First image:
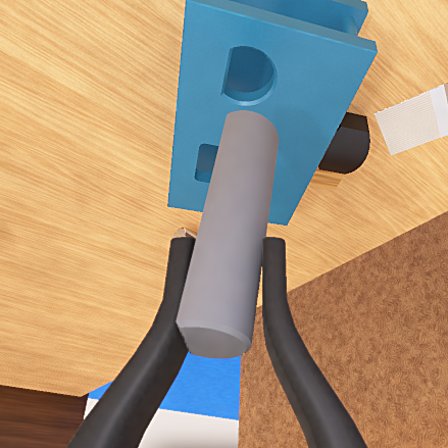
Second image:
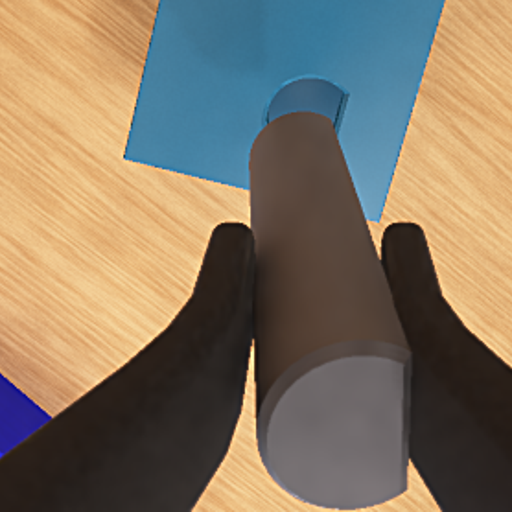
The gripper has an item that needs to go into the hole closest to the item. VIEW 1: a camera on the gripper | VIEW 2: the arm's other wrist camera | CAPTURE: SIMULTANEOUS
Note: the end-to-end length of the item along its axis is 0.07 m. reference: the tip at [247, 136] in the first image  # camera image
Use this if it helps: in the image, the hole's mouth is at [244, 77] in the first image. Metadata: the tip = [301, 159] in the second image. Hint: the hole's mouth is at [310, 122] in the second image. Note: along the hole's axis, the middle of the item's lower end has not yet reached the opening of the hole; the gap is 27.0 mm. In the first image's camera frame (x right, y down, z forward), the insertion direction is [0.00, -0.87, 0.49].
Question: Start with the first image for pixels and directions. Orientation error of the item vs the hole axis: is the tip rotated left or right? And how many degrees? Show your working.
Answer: Tip at [247, 136]
50 mm back along its center line: [221, 268]
If it were straight, that would be at [243, 273]
The difference has a component of 21.8 px left
At about 3.96 px/mm, that's 21.8 / 3.96 = 5.5 mm
Its rear end leans asin(5.5 / 50) = 6° that way, so its tip points right
Final answer: 6° right
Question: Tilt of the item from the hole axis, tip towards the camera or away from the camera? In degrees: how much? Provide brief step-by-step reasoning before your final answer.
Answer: If it were straight, the item would be seen about 42° from end-on
It's seen about 40° from end-on
Its rear end leans 42 - 40 = 2° towards the camera, so its tip points away from the camera
Final answer: 2° away
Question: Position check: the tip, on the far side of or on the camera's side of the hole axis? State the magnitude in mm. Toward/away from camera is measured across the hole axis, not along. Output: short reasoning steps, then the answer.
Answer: The first image: tip at [247, 136], hole at [244, 77]
The second image: tip at [301, 159], hole at [310, 122]
Let g be the gap along the axis, d the offset away from the first image's camera, and s the offset to the right in the first image
s ≈ 1.5 mm
In the first image it looks 16.4 mm out along the axis: 0.57 g + 0.82 d - 0.01 s = 16.4
In the second image it looks 7.2 mm out along the axis: 0.31 g - 0.95 d - 0.02 s = 7.2
Solving: g = 27.0 mm, d = 1.2 mm
Final answer: 1.2 mm to the far side
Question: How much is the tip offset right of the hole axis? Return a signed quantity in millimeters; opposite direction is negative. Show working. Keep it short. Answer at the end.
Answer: Tip at [247, 136], hole at [244, 77]
Gap along the axis ≈ 27.0 mm
Pushed straight in, it lands at [249, 81]
Its miss has a component of 4.4 px right
Scale that way ≈ 2.89 px/mm
Offset = 4.4 / 2.89 = 1.5 mm
Final answer: +1.5
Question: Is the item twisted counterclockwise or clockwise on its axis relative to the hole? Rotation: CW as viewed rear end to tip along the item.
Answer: counterclockwise
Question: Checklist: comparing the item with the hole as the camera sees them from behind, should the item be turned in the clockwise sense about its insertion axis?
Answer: Yes
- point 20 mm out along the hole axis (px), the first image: [243, 117]
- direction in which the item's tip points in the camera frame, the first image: [0.11, -0.85, 0.52]
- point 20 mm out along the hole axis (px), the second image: [309, 152]
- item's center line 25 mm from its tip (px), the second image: [313, 220]
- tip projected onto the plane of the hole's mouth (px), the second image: [304, 116]
